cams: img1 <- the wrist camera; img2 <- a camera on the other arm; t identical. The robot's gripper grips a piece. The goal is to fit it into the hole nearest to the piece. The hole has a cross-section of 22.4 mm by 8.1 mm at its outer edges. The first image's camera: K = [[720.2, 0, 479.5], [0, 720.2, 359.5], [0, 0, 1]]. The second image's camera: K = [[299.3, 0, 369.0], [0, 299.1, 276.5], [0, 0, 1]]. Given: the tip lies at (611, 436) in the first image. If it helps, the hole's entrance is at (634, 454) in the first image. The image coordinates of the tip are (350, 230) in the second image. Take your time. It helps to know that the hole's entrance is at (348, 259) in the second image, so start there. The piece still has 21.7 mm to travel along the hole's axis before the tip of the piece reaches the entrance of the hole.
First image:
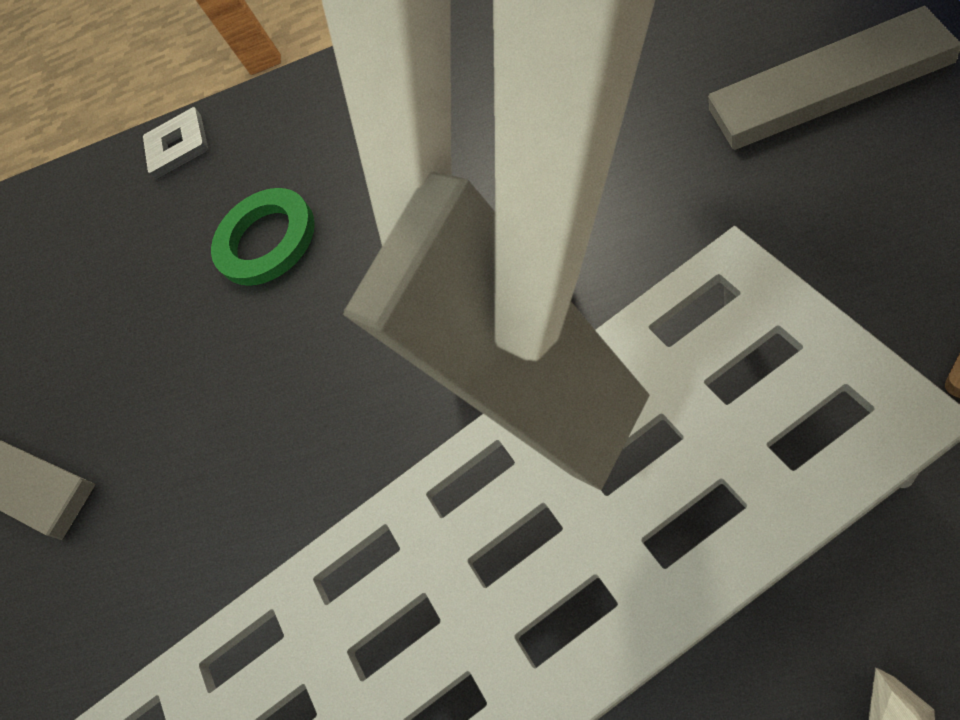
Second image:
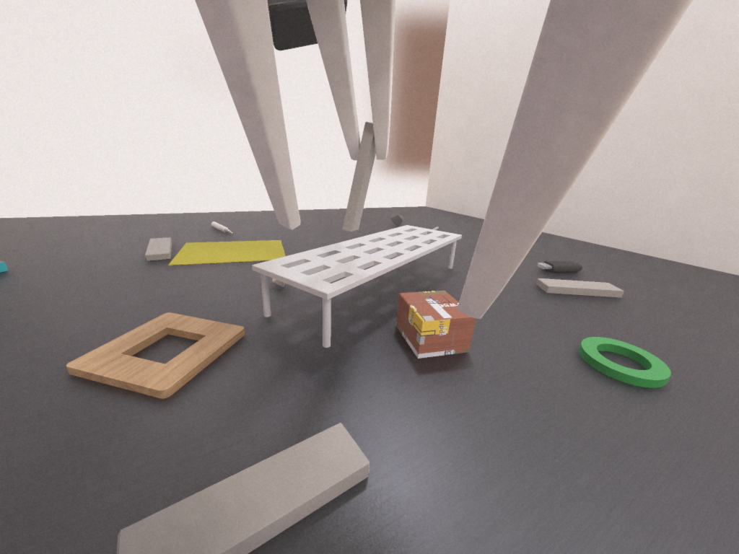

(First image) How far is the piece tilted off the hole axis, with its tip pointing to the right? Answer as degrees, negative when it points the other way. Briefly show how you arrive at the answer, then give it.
Tip at (611, 436)
50 mm back along its center line: (493, 328)
If it were straight, that would be at (558, 310)
The difference has a component of 67.1 px to the left
At about 6.88 px/mm, that's 67.1 / 6.88 = 9.8 mm
Its rear end leans asin(9.8 / 50) = 11° that way, so its tip points to the right
=> 11
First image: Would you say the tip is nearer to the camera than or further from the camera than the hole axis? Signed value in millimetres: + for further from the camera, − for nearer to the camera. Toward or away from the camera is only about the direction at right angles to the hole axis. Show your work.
The first image: tip at (611, 436), hole at (634, 454)
The second image: tip at (350, 230), hole at (348, 259)
Let g be the gap along the axis, d the offset away from the first image's camera, and s the offset to the right in the first image
s ≈ -3.1 mm
In the first image it looks 4.8 mm out along the axis: 0.36 g + 0.93 d + 0.02 s = 4.8
In the second image it looks 22.0 mm out along the axis: 0.95 g - 0.25 d - 0.17 s = 22.0
Solving: g = 21.8 mm, d = -3.2 mm
=> -3.2
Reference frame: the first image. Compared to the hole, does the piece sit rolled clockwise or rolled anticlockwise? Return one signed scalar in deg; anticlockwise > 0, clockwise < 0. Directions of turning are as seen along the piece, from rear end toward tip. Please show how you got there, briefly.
Across its tip, its midline runs from (587, 481) to (634, 391)
Matched to the hole, that would run from (573, 469) to (650, 402)
So it's rolled about 24° anticlockwise
=> 24
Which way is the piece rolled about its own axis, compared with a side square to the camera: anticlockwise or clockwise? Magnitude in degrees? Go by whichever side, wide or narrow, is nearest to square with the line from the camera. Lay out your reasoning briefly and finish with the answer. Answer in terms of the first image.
Across its tip, its midline runs from (587, 481) to (634, 391)
Square to the camera, that would run from (576, 473) to (646, 398)
So it's rolled about 17° anticlockwise
=> Anticlockwise, 17°
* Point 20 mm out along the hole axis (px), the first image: (622, 421)
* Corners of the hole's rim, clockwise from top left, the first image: (584, 470), (661, 412), (685, 437), (606, 497)
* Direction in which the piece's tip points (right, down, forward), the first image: [0.49, 0.40, 0.77]
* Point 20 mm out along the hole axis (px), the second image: (349, 233)
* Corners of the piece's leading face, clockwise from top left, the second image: (342, 230), (350, 228), (357, 230), (351, 232)
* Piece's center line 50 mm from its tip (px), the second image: (365, 161)
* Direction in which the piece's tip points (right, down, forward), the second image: [-0.23, 0.94, 0.27]
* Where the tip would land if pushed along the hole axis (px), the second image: (349, 257)
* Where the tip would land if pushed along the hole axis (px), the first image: (626, 470)
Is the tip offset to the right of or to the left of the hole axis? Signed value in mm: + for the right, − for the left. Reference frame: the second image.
0.9
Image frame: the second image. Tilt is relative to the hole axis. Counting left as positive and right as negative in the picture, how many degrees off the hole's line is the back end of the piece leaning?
-11°
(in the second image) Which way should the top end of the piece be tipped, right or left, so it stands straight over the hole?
It should be tipped left.
